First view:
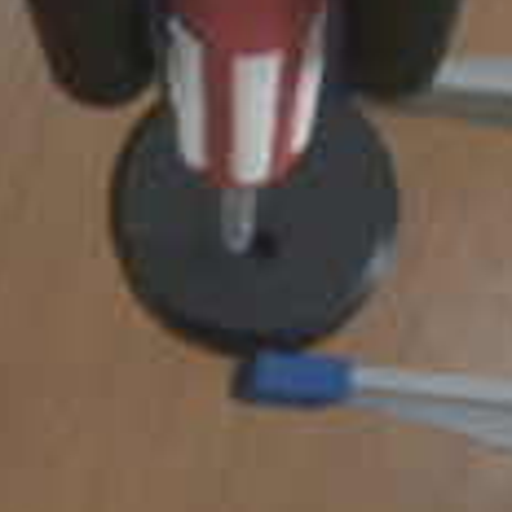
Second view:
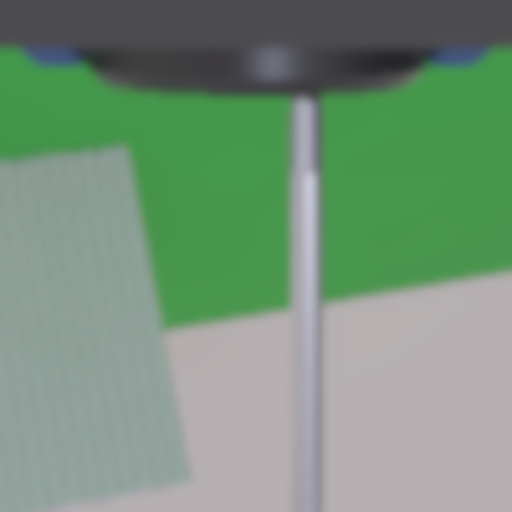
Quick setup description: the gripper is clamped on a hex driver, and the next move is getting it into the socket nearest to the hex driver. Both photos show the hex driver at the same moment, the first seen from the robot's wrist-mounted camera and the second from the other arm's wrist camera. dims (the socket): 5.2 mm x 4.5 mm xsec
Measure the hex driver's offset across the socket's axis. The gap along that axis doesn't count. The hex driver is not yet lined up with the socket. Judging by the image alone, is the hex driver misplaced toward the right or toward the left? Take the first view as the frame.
Toward the left
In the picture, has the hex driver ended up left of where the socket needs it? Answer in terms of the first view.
Yes
